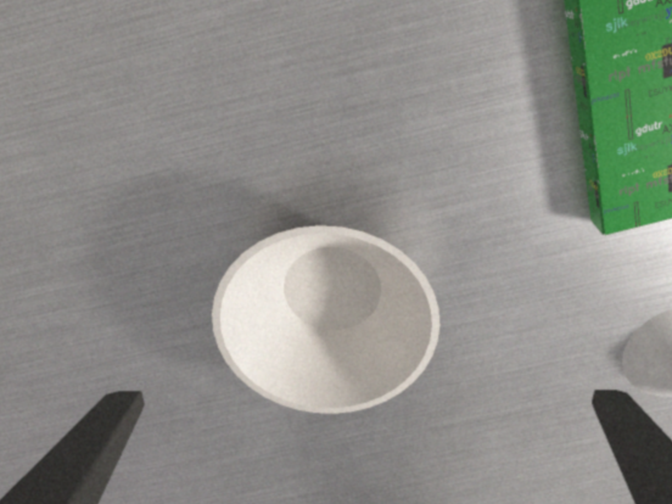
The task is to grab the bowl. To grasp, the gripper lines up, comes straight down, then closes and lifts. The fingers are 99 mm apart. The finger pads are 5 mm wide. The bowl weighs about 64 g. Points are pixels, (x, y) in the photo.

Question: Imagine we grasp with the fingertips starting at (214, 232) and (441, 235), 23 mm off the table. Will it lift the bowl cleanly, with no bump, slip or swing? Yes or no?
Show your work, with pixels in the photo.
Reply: Way in: clear.
The fingers overlap it by 14 mm from their tips.
They meet a corner or a slope.
That's too steep for friction to hold.
Answer: No
